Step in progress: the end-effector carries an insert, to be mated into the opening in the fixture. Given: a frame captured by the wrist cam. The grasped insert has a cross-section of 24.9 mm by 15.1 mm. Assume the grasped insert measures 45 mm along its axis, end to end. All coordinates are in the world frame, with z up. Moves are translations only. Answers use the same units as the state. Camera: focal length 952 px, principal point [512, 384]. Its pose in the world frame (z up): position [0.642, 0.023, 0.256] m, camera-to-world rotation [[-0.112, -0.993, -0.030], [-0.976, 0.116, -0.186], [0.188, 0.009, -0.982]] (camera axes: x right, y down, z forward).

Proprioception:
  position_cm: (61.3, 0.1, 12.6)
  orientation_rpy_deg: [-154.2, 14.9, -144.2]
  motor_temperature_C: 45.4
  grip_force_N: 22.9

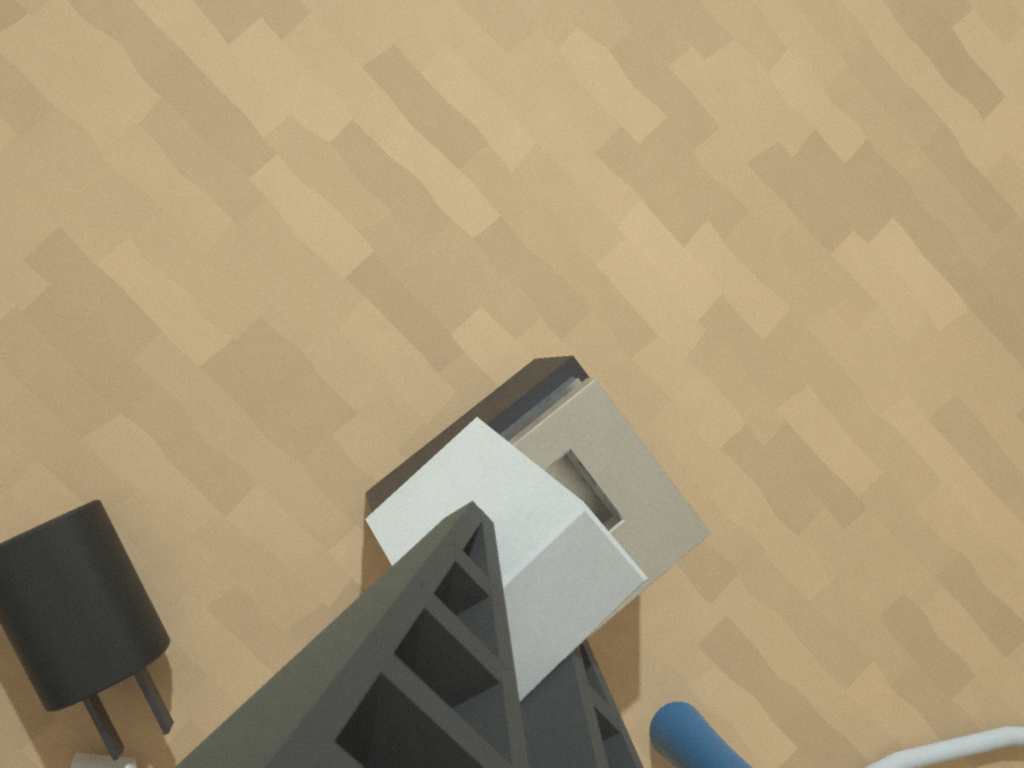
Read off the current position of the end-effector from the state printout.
(61.3, 0.1, 12.6)
